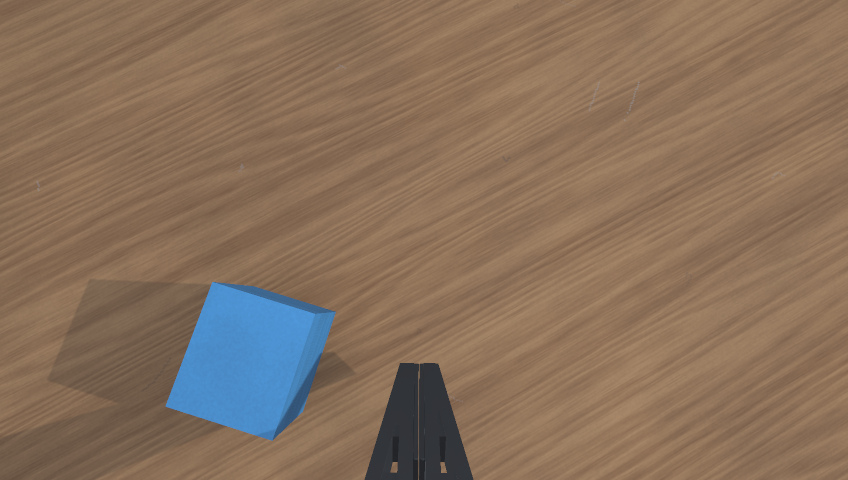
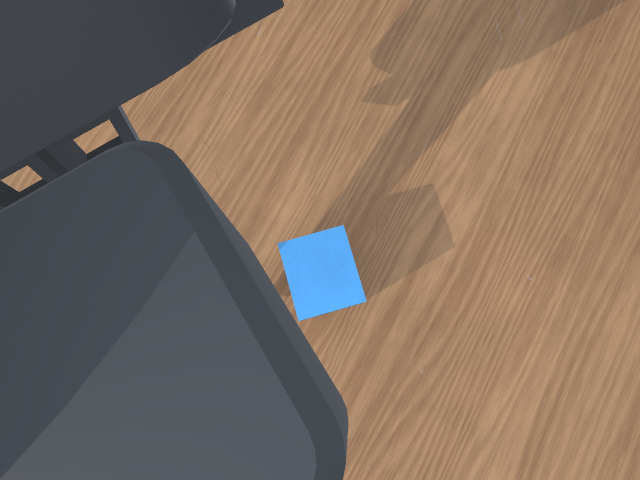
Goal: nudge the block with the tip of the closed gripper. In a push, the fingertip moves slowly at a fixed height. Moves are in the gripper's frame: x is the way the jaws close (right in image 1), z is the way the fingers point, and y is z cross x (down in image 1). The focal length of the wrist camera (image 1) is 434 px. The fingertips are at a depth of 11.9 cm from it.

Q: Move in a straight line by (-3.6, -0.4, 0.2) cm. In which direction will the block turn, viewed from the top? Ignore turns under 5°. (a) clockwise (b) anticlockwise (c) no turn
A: c

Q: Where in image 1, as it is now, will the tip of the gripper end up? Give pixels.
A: (287, 356)
